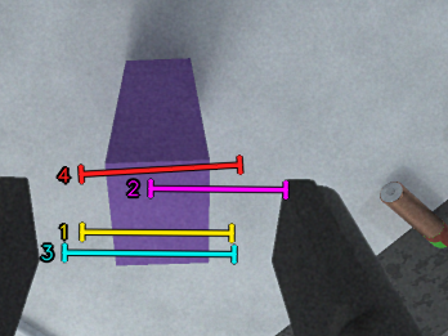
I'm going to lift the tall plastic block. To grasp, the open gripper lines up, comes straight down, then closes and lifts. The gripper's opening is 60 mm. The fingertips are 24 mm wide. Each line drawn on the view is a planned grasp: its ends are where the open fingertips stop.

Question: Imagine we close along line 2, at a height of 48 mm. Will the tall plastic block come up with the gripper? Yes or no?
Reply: No
